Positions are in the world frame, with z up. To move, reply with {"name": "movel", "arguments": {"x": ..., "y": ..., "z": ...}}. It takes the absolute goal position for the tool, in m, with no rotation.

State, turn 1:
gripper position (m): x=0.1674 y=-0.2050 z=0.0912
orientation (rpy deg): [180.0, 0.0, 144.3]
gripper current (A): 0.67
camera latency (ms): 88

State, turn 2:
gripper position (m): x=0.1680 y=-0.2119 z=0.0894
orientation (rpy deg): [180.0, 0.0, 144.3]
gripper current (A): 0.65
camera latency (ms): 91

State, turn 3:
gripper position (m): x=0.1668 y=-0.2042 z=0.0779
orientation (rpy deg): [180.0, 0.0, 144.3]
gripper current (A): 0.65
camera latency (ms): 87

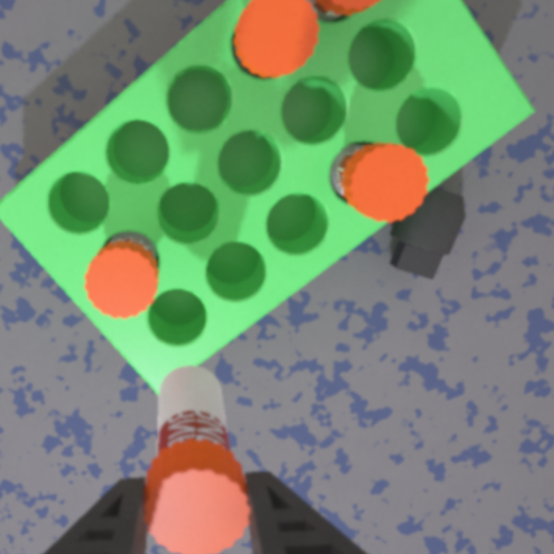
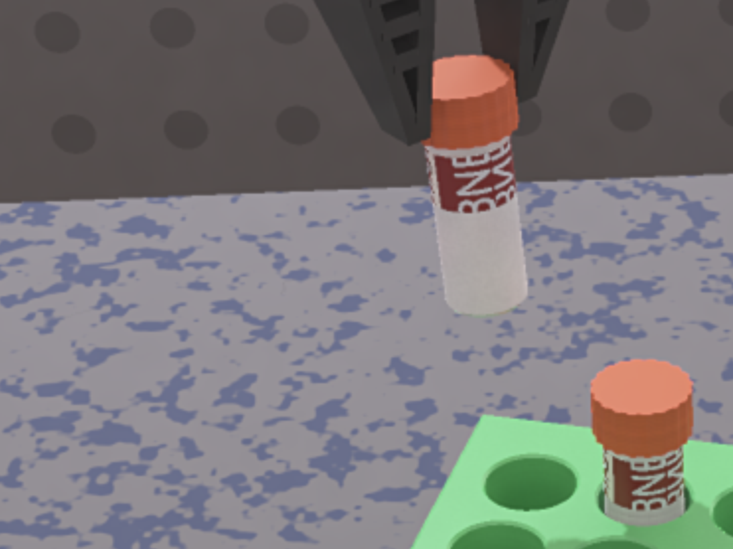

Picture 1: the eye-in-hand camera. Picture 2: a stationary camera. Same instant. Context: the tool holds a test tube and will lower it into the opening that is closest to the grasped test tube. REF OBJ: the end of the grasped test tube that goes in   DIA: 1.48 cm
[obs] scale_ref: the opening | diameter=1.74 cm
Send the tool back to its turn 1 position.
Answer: {"name": "movel", "arguments": {"x": 0.1674, "y": -0.2050, "z": 0.0912}}

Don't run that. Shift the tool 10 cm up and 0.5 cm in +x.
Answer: {"name": "movel", "arguments": {"x": 0.1718, "y": -0.2042, "z": 0.1779}}
